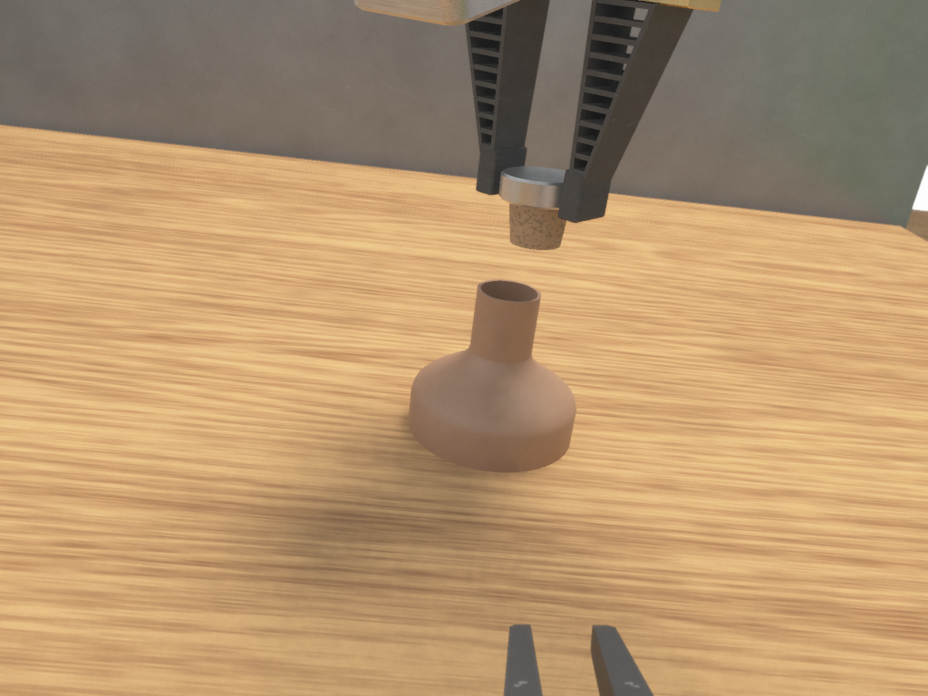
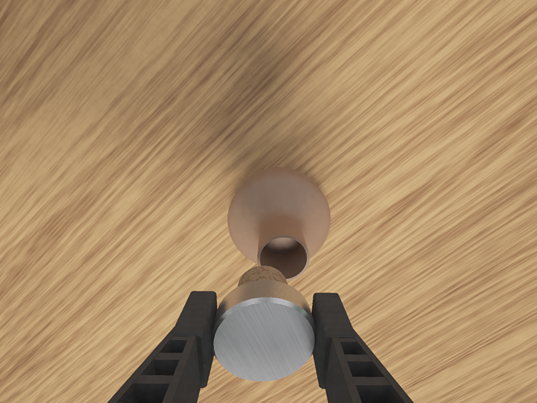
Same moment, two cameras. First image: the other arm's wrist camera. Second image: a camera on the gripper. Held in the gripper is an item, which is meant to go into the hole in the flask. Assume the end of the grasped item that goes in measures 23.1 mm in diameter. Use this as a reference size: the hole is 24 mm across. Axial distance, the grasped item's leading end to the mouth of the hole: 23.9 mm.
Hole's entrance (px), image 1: (509, 290)
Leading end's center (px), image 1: (535, 242)
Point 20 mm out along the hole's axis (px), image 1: (515, 244)
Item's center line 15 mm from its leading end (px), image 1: (539, 205)
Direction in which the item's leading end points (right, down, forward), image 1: [-0.08, 0.92, 0.39]
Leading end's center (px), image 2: (262, 287)
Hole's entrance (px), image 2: (283, 259)
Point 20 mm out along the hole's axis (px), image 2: (286, 283)
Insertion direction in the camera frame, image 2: [-0.01, -0.30, 0.95]
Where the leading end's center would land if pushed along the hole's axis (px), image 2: (263, 257)
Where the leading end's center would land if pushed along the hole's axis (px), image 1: (526, 298)

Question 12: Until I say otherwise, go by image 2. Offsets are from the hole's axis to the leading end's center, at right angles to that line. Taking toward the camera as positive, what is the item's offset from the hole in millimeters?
1.7 mm

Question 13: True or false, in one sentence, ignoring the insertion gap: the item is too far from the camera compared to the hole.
False, it is not too far from the camera.

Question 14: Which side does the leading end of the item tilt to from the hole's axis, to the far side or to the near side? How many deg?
0.1° to the far side

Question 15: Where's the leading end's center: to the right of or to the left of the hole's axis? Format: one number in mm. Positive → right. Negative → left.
-9.9

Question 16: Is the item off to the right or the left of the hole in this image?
The left

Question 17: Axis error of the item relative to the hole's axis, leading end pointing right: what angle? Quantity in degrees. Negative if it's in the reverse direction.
-2.5

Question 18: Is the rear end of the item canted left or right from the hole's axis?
Right

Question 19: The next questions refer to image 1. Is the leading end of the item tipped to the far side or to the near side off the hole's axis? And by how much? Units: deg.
1.3° to the near side
